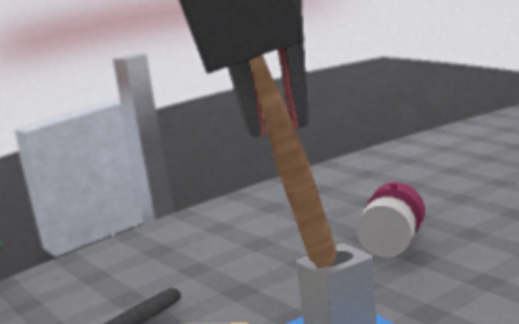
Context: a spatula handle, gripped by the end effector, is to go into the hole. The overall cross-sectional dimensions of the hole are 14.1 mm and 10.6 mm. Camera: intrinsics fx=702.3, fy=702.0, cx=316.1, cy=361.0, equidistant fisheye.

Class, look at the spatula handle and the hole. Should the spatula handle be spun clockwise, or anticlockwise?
anticlockwise

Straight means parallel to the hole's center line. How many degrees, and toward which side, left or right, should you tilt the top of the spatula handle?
11 degrees, right

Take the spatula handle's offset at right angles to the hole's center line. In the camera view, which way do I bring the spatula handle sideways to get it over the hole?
To the right

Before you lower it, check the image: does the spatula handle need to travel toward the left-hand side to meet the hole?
No

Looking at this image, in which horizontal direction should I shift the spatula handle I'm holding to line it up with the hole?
To the right.

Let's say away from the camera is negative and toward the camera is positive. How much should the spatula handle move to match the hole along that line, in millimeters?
-5.5 mm

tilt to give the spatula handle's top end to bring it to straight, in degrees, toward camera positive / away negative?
-7°

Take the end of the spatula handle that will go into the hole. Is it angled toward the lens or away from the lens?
Away from the lens

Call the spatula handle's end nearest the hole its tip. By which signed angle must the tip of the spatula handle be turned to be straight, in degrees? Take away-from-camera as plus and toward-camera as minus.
-7°
